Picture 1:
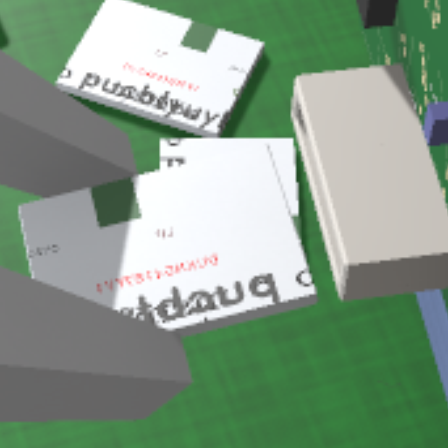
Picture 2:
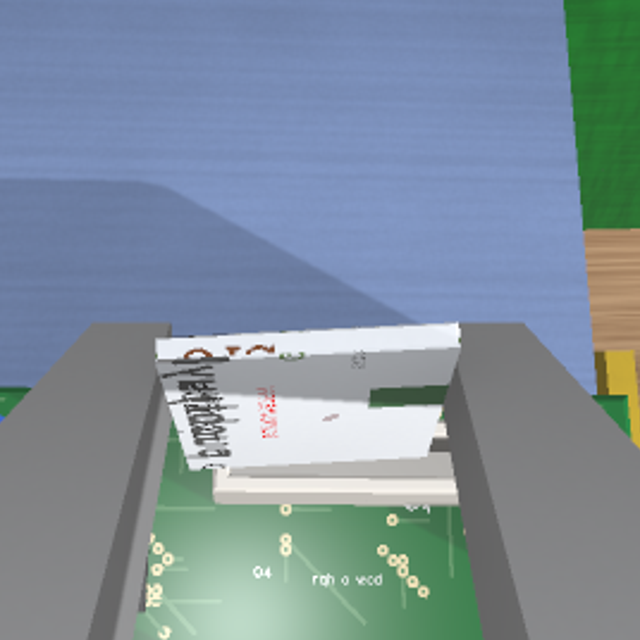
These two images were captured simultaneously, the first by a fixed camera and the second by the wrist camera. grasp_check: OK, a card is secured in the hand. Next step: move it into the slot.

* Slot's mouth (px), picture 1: x=316, y=185
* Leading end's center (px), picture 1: x=292, y=220
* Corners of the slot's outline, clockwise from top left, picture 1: x=296, y=95, x=340, y=261, x=337, y=281, x=293, y=116
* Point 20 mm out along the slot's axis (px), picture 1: x=154, y=205
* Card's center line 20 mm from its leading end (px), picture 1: x=131, y=261
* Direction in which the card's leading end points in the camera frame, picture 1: [0.97, -0.24, 0.02]
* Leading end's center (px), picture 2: x=308, y=453
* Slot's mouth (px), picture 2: x=354, y=455
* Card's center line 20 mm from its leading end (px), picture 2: x=308, y=390
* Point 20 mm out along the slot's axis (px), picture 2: x=374, y=425
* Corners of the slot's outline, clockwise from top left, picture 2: x=230, y=433, x=475, y=436, x=477, y=476, x=229, y=473
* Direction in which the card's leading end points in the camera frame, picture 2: [0.00, 0.50, 0.87]
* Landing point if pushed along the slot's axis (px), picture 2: x=306, y=458
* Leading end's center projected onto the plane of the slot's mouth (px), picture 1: x=325, y=216
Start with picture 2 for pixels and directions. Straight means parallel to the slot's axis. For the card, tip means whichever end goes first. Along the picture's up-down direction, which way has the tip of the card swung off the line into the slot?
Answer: Downward
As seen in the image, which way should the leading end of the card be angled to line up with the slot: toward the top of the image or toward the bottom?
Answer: top
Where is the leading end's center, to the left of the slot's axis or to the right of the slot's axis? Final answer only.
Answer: Left
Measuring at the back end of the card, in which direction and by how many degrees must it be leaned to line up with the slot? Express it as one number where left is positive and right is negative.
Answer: -3°
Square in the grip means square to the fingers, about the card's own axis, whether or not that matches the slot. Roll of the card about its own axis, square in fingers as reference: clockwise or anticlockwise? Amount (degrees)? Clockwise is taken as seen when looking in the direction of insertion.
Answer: 3° anticlockwise
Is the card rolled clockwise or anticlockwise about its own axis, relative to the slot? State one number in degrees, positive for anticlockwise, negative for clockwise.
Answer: 3
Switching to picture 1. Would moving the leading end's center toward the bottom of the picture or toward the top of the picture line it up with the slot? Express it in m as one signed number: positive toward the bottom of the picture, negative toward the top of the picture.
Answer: -0.004
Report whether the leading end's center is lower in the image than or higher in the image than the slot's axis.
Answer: Lower
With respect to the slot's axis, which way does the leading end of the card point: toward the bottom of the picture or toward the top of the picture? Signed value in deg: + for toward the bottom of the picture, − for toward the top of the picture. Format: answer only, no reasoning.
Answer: -7
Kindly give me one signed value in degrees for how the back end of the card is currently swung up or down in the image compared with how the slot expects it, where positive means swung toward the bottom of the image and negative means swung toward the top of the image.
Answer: +7°
